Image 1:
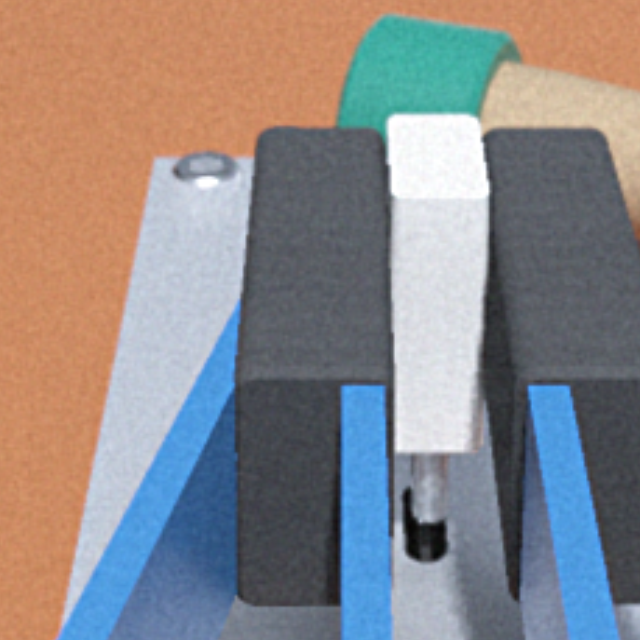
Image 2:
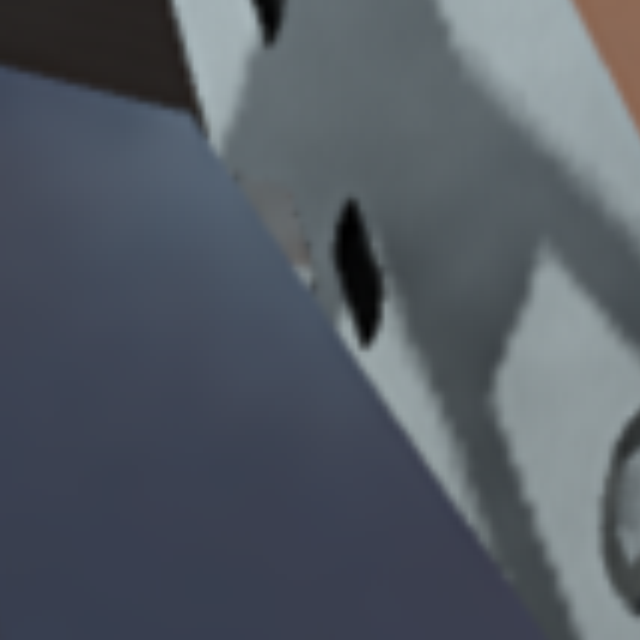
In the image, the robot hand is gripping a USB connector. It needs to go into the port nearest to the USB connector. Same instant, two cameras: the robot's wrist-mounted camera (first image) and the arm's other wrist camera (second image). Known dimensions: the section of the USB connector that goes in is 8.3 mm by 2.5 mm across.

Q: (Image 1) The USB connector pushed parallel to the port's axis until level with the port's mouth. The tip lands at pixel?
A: (427, 522)
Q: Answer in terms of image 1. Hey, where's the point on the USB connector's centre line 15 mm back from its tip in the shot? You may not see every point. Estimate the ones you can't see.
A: (433, 304)
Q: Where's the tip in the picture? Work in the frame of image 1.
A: (428, 487)
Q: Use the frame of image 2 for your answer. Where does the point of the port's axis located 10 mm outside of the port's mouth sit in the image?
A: (137, 217)
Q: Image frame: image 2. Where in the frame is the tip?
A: (296, 251)
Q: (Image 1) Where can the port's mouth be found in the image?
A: (424, 521)
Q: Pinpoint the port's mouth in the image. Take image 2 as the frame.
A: (357, 271)
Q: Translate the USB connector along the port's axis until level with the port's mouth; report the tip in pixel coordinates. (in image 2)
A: (359, 267)
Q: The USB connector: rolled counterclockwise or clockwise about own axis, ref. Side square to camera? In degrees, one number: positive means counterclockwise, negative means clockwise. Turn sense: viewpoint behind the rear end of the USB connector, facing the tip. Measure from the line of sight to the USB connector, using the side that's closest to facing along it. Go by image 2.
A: -29
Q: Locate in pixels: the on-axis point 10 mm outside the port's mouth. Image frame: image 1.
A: (427, 402)
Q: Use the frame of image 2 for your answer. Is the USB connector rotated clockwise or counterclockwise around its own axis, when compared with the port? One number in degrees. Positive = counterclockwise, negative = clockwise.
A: 0
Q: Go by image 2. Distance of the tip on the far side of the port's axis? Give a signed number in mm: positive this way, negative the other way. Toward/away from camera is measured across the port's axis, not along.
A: 0
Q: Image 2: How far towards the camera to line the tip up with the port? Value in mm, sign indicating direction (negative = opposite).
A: 0
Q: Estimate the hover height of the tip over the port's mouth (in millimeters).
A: 3
